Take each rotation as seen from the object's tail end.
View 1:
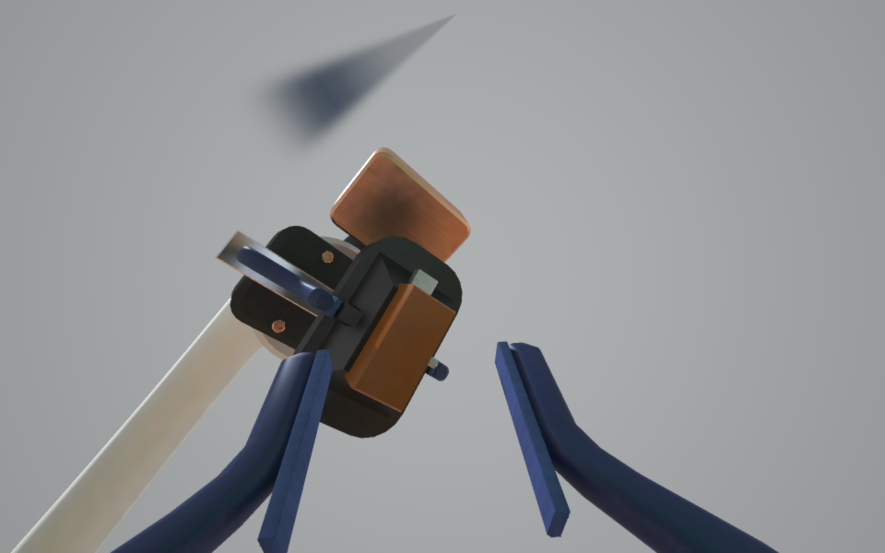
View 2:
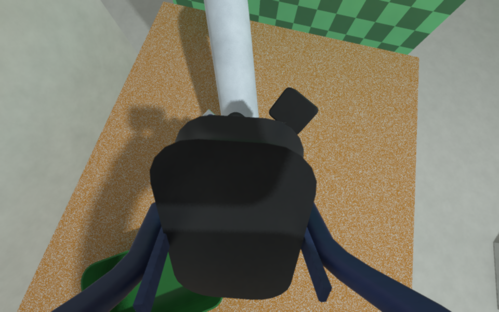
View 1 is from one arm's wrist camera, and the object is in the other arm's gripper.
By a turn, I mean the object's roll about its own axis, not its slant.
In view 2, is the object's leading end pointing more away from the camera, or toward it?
Away
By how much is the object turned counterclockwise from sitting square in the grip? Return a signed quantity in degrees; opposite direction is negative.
-2
